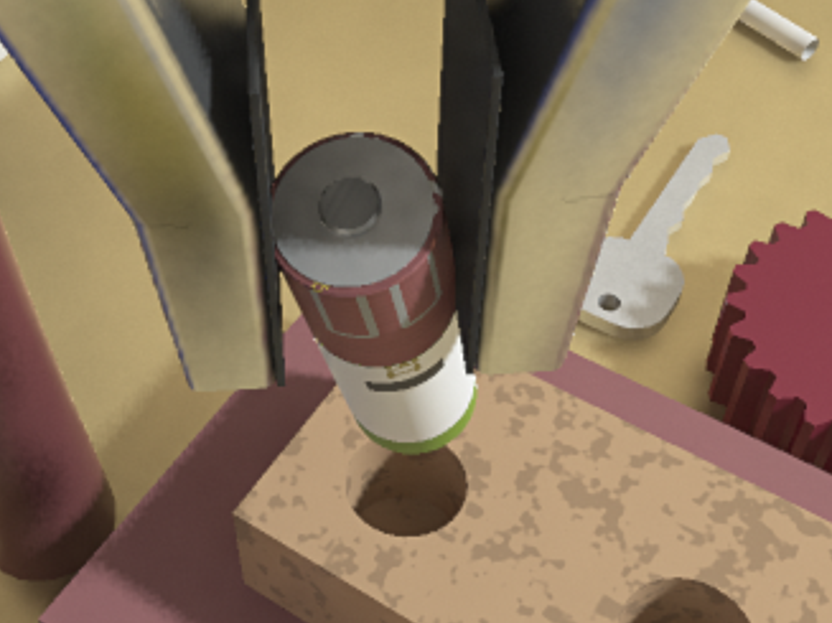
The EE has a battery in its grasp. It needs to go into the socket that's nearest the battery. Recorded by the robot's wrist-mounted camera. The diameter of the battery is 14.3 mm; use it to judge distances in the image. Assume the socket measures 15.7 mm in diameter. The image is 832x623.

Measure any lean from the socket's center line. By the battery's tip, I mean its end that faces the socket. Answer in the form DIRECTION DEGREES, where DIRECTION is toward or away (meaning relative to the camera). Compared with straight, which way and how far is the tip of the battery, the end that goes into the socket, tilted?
away 19
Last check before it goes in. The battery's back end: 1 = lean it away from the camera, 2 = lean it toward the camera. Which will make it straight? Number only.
1
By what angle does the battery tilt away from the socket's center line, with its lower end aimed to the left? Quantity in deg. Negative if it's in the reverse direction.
-6
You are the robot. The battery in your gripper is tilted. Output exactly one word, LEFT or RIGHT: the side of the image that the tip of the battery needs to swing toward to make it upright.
LEFT
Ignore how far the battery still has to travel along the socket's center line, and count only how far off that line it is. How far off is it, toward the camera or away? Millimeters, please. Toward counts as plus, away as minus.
+3.0 mm
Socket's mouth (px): (405, 482)
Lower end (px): (412, 392)
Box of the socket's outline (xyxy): [344, 431, 467, 537]
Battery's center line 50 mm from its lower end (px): (351, 210)
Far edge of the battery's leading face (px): (412, 332)
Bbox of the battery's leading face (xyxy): [349, 333, 476, 454]
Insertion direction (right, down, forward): [0.08, 0.63, 0.77]
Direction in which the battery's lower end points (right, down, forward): [0.22, 0.35, 0.91]
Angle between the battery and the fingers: 20°
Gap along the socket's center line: 24.2 mm
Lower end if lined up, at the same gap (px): (409, 371)
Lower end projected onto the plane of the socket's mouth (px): (408, 503)
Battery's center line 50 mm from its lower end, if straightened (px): (424, 48)
